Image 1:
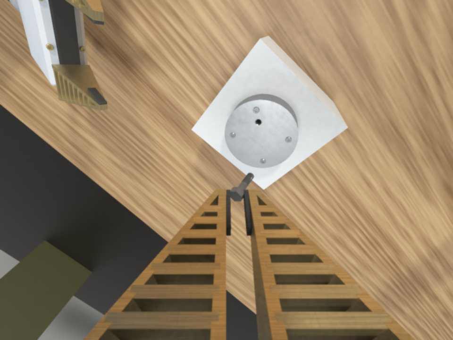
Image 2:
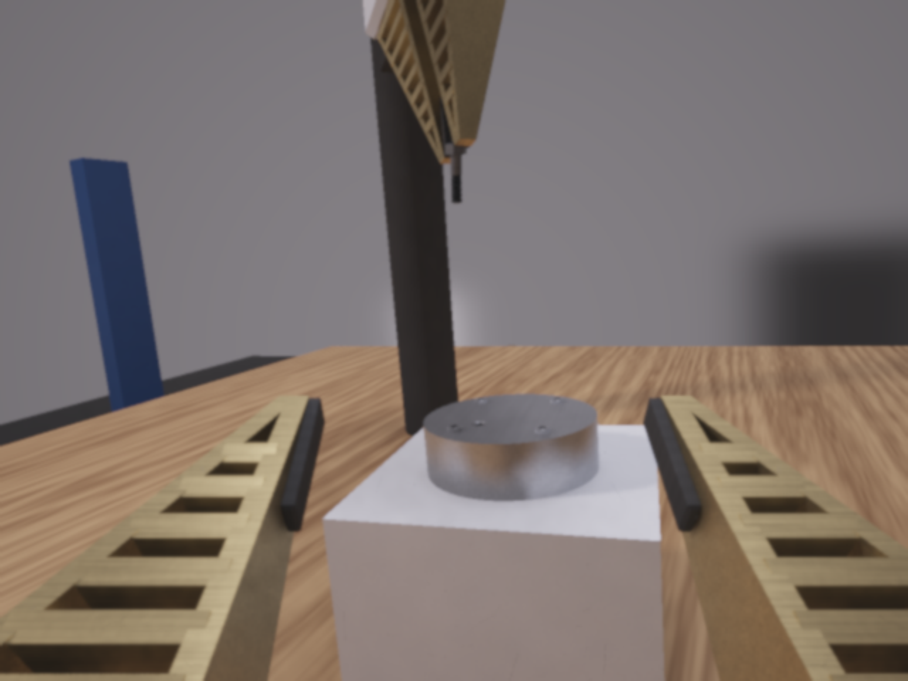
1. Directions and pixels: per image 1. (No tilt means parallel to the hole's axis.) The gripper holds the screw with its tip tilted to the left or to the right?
The tip is tilted to the right.
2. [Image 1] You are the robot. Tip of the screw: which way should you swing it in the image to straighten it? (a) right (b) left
b
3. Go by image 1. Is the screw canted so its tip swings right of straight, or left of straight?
Right
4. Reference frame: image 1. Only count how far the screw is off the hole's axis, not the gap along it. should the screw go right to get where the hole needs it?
no
